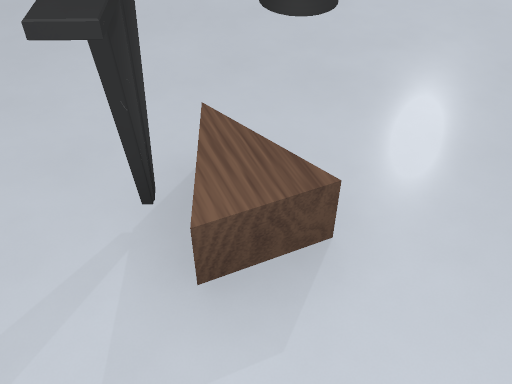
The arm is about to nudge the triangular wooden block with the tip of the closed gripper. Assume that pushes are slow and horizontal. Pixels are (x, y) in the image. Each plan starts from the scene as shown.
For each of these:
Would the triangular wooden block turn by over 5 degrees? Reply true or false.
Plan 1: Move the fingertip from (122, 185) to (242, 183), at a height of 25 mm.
false
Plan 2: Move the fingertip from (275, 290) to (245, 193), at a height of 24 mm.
false
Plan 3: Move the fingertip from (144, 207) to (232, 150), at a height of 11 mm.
true
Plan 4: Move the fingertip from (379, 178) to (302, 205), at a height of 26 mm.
true
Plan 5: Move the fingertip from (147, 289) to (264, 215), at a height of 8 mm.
true
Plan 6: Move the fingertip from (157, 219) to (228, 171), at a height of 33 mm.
false
